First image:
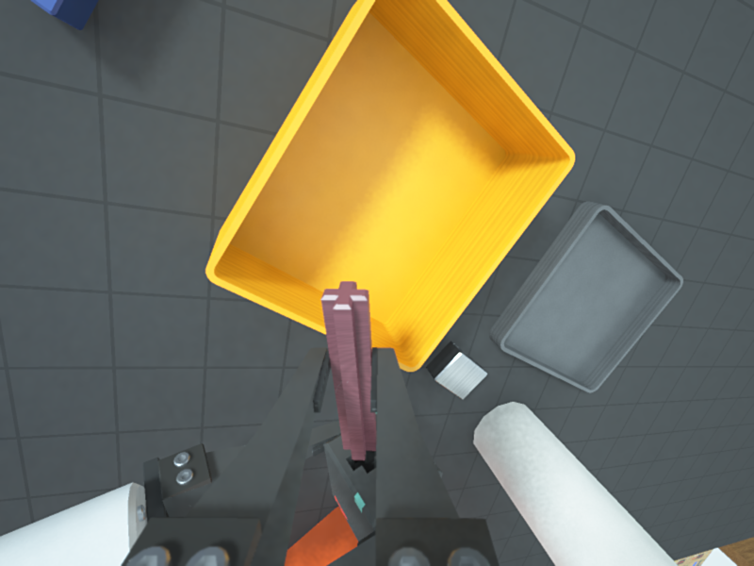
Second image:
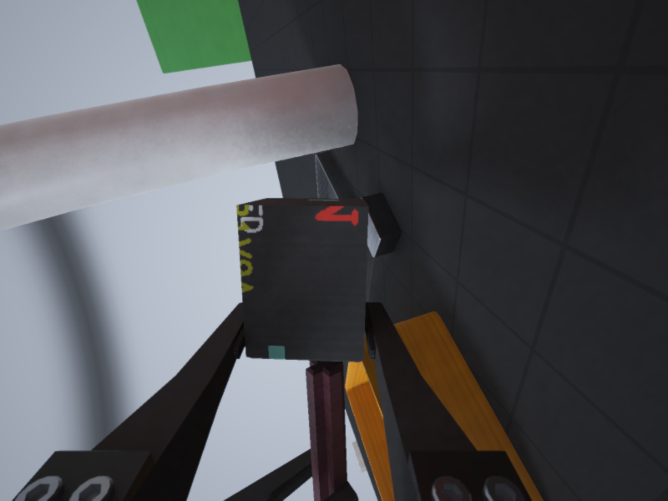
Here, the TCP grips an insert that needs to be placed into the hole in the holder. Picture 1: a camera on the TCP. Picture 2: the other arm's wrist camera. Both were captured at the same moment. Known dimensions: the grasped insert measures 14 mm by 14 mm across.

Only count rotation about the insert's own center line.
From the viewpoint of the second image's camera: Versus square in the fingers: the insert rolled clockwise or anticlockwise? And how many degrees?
4° anticlockwise

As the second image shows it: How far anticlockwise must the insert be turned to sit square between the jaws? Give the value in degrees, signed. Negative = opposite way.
-4

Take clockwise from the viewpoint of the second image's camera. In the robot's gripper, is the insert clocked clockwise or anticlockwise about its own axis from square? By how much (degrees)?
4° anticlockwise
